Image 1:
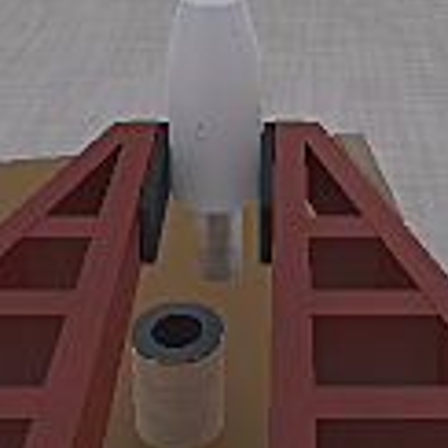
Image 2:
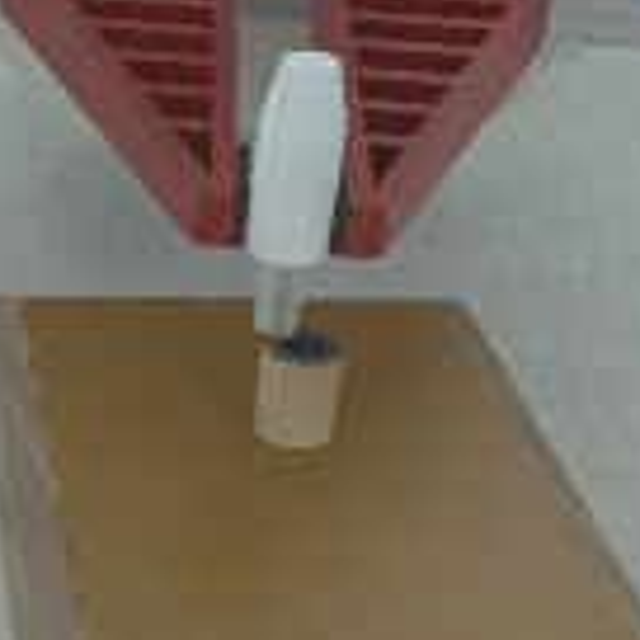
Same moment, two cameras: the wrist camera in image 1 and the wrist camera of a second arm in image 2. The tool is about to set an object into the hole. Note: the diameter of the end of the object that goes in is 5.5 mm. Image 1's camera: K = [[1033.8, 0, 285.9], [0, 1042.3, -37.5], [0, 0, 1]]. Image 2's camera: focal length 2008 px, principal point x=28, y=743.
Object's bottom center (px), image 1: x=219, y=272
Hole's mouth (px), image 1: x=177, y=330
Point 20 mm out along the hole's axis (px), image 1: x=170, y=171
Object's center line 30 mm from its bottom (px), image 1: x=213, y=29
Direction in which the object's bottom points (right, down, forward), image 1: [0.00, 0.95, 0.32]
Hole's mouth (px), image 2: x=304, y=346
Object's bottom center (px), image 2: x=274, y=331
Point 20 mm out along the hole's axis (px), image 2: x=326, y=196
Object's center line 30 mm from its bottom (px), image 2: x=306, y=94
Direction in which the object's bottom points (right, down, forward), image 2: [-0.05, 0.79, 0.61]
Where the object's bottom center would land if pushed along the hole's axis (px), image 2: x=270, y=360
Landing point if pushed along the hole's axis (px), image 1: x=219, y=302
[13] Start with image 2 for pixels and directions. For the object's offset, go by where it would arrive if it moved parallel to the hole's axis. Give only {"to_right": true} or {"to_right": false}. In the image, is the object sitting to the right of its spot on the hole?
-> {"to_right": false}
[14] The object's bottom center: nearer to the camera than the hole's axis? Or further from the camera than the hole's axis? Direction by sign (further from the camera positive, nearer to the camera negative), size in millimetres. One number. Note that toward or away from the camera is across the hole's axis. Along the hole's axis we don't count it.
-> -5.4
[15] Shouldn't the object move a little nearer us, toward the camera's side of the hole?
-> No
